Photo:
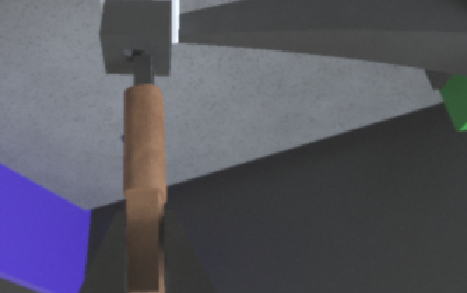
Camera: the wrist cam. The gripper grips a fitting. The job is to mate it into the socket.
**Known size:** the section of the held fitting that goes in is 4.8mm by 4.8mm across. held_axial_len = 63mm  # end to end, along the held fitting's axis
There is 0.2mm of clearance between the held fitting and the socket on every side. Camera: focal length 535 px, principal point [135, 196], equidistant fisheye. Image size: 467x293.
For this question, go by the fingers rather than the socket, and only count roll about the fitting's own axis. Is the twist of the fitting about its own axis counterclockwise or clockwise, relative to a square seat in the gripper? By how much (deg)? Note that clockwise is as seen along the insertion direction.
Hard to tell from this view: probably between 3° counterclockwise and 35° counterclockwise. I'd look again from closer, or from another side.
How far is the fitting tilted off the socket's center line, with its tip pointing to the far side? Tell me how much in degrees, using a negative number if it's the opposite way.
+1
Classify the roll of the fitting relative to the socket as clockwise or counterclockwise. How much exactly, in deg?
Can't tell exactly from this view: probably between 19° clockwise and 13° counterclockwise. A closer look or another angle would help.
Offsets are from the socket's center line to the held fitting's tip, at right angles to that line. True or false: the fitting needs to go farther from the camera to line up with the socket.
False
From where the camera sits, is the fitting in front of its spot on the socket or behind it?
behind
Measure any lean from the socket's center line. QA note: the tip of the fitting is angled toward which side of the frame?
Left
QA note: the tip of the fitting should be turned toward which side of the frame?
Right
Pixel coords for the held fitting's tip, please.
[143, 60]
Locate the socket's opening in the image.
[136, 56]
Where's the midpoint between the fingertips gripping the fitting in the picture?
[145, 219]
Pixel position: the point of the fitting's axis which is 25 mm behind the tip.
[144, 142]
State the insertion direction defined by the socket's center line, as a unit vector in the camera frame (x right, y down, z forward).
[0.08, -0.93, 0.36]
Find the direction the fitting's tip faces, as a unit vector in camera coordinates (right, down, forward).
[0.00, -0.92, 0.38]
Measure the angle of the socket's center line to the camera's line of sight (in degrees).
54°
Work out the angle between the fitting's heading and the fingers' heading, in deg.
33°
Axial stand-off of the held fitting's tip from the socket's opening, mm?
0 mm
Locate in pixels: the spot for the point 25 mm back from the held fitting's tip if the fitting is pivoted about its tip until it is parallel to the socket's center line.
[135, 142]
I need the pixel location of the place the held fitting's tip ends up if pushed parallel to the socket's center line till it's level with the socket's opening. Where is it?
[143, 59]
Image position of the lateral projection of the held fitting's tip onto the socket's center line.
[135, 57]
